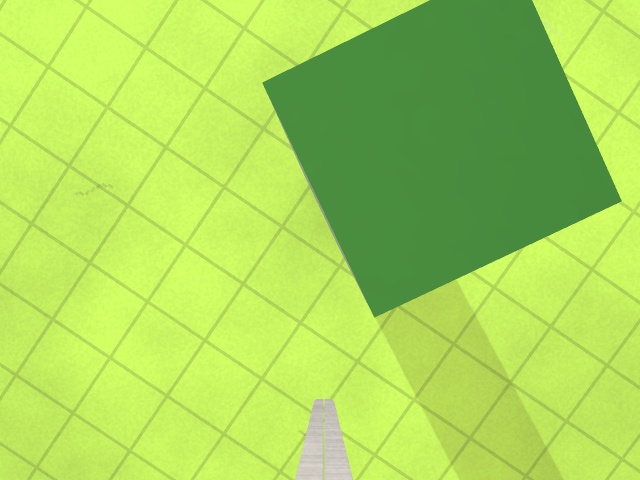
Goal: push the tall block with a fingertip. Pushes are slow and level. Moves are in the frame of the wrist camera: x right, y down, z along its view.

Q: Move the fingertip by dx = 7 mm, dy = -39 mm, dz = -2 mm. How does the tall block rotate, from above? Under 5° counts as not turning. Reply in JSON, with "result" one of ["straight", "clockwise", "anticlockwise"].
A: {"result": "clockwise"}

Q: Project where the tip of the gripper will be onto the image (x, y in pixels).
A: [358, 228]
